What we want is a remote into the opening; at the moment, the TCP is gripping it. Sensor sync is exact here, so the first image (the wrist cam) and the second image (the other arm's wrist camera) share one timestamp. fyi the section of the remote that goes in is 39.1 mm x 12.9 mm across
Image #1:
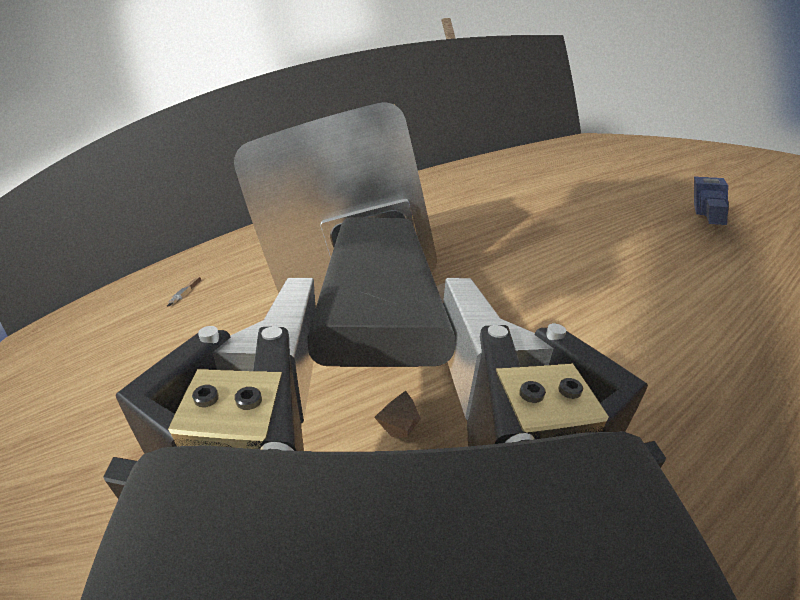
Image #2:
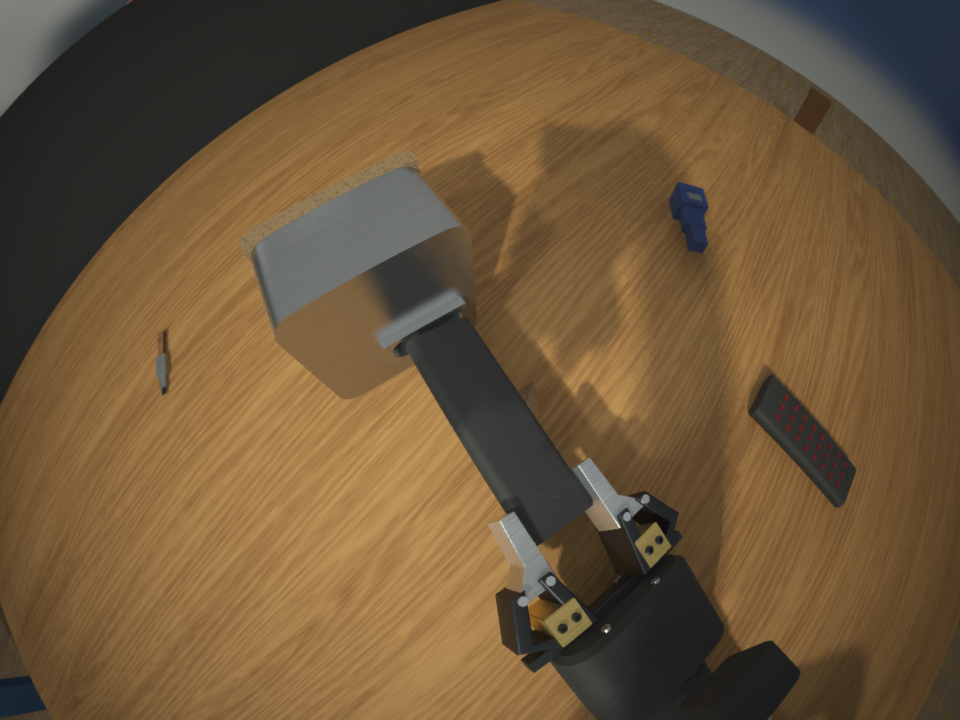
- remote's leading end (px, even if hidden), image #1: (377, 229)
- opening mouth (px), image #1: (369, 231)
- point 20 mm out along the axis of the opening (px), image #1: (369, 242)
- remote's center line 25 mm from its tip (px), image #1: (377, 242)
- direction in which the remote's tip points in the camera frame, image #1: [-0.07, -0.42, 0.91]
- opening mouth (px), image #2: (428, 335)
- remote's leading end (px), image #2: (437, 333)
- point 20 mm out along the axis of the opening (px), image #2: (446, 363)
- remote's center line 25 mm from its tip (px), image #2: (460, 369)
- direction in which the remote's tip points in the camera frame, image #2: [-0.52, -0.78, 0.33]
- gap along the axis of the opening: 2.3 mm
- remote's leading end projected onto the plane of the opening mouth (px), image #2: (435, 330)
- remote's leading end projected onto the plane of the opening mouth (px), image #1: (377, 228)
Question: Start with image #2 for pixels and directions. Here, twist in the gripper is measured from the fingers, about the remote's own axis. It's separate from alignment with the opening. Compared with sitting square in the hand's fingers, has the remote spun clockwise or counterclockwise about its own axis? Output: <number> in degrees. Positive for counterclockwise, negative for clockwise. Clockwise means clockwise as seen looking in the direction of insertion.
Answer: 0
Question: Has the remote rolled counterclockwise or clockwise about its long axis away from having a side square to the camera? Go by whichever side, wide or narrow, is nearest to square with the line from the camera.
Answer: clockwise
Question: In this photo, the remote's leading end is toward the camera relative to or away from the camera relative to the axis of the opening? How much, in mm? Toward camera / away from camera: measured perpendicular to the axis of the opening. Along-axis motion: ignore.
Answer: 0.4 mm toward
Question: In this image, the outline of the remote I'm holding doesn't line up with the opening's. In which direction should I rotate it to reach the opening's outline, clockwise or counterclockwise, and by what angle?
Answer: Counterclockwise, 16°.
